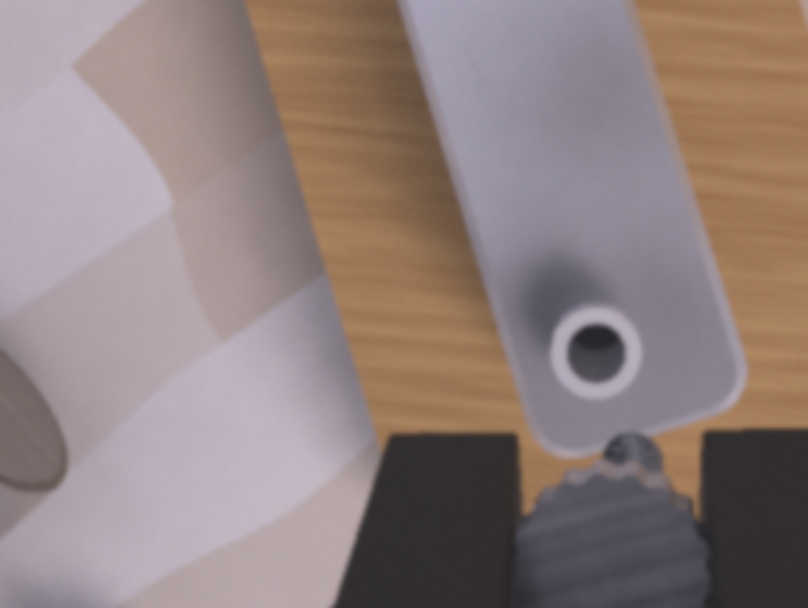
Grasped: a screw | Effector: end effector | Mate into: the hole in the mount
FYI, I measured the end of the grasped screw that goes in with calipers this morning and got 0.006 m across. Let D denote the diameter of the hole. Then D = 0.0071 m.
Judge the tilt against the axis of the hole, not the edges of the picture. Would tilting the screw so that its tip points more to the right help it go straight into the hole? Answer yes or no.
no
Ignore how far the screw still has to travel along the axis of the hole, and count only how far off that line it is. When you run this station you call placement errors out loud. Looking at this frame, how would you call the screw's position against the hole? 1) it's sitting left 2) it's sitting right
2
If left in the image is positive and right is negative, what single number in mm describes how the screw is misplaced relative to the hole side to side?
-3.5 mm
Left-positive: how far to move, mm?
3.5 mm
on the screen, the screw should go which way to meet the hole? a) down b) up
b
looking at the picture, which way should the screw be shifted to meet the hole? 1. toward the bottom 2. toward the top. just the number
2
